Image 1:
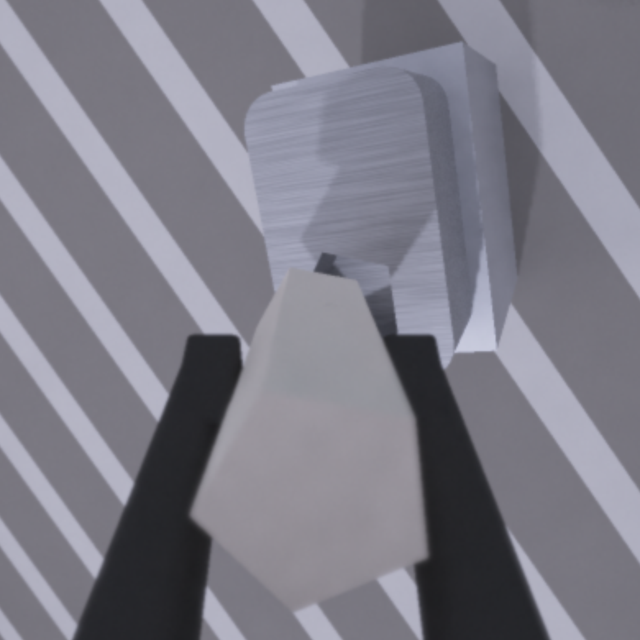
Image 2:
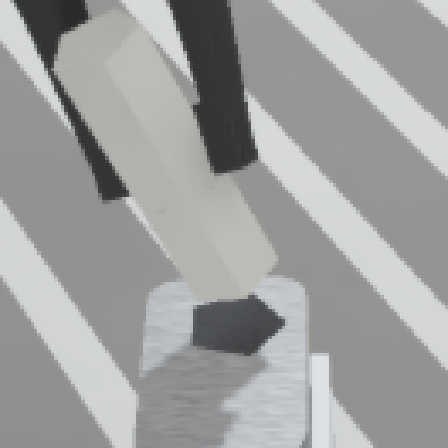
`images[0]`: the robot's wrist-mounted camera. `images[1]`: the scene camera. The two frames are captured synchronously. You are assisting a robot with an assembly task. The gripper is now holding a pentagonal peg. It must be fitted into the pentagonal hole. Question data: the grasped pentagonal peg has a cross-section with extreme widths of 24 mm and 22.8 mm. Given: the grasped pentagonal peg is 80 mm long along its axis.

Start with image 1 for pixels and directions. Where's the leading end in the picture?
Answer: (314, 319)
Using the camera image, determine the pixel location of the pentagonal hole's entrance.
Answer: (348, 303)
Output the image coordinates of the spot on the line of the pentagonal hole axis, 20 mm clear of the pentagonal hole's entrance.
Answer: (320, 328)
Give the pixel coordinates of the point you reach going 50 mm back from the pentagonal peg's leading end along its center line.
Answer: (315, 396)
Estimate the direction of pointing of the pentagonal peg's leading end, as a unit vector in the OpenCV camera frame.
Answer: [0.00, -0.21, 0.98]
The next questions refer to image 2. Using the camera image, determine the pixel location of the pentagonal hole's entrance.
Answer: (235, 324)
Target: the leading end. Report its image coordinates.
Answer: (235, 272)
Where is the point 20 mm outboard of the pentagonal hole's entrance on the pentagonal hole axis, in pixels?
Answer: (230, 266)
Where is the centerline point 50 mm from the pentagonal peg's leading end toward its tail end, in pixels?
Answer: (150, 132)
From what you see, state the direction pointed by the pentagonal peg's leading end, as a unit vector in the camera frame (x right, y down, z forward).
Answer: [0.35, 0.72, 0.60]
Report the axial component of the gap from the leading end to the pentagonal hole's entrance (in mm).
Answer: 20 mm
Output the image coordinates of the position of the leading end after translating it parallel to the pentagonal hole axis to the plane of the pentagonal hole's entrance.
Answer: (240, 329)
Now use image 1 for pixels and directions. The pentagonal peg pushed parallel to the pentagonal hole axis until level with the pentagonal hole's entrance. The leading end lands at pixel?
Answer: (341, 296)
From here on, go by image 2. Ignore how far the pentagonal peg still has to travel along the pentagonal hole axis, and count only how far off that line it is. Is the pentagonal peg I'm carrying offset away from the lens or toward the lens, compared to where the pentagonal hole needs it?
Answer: It's offset toward the lens.
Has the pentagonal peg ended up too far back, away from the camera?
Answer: No
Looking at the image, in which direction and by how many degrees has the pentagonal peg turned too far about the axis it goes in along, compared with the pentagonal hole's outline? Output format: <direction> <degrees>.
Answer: clockwise 3
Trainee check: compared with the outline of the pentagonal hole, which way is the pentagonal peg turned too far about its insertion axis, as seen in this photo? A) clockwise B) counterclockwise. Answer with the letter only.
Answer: A
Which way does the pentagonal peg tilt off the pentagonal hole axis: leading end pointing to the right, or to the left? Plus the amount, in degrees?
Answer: right, 21°
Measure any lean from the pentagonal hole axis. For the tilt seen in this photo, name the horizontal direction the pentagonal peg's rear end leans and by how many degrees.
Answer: Left, 21°
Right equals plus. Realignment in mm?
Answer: -1 mm
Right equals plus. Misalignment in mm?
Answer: 1 mm
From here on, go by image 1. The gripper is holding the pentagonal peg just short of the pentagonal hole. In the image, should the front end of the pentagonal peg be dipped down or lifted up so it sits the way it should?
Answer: up
